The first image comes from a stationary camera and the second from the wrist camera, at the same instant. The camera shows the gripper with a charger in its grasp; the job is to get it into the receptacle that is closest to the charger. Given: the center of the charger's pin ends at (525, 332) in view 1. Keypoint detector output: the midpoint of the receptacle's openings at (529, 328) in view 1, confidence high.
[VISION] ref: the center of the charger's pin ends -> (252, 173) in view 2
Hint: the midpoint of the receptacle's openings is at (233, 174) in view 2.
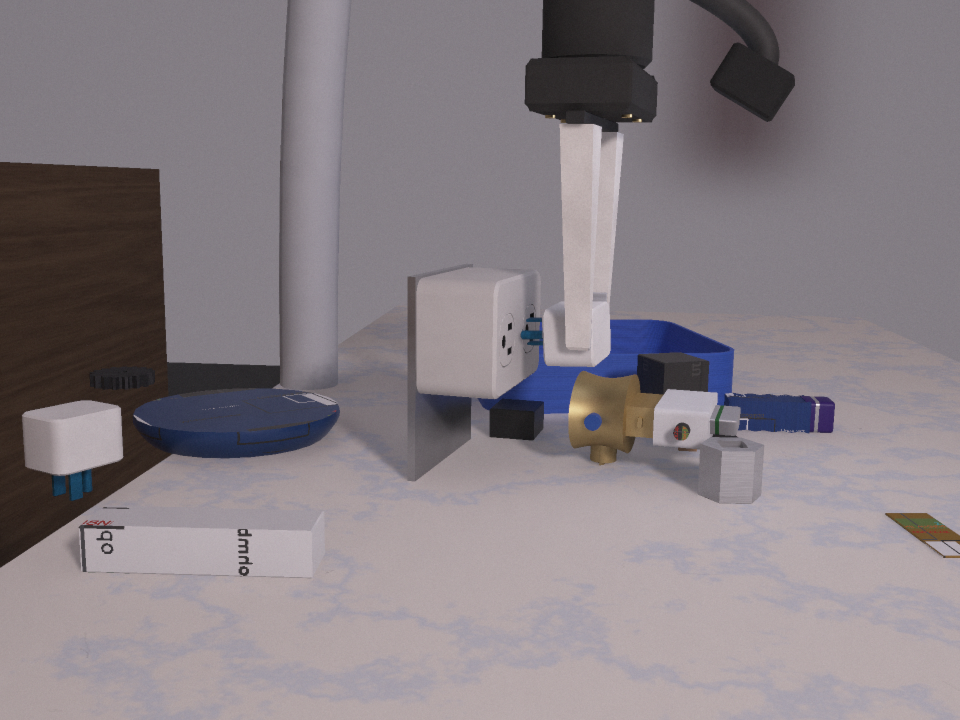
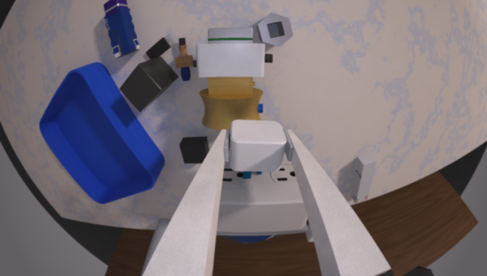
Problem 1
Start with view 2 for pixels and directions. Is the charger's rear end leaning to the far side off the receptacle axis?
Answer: no
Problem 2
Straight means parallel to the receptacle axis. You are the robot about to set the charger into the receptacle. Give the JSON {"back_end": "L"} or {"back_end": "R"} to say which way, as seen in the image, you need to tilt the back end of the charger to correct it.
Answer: {"back_end": "L"}
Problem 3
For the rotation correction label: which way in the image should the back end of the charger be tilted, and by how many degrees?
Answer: Left, 4°
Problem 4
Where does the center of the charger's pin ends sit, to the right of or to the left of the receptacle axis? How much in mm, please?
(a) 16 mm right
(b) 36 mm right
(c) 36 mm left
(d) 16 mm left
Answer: a
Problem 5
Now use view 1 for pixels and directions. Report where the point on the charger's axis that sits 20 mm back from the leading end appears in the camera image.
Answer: (560, 333)
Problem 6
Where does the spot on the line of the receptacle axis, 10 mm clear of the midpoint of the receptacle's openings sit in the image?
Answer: (547, 329)
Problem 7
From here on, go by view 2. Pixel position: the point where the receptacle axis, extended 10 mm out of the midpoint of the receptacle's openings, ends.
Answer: (233, 165)
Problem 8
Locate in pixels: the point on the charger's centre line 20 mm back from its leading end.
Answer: (254, 154)
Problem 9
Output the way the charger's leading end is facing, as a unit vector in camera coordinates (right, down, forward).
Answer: [-0.07, 0.83, 0.56]
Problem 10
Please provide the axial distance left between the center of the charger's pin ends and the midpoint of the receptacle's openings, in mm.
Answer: 2
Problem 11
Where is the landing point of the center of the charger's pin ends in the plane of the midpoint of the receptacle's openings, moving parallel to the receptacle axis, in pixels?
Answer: (252, 174)
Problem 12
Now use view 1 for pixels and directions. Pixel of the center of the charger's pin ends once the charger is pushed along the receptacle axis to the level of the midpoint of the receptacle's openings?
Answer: (522, 332)
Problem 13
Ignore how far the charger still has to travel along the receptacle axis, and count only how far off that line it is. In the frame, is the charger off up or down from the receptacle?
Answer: down
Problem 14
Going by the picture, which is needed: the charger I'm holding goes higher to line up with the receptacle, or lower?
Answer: higher
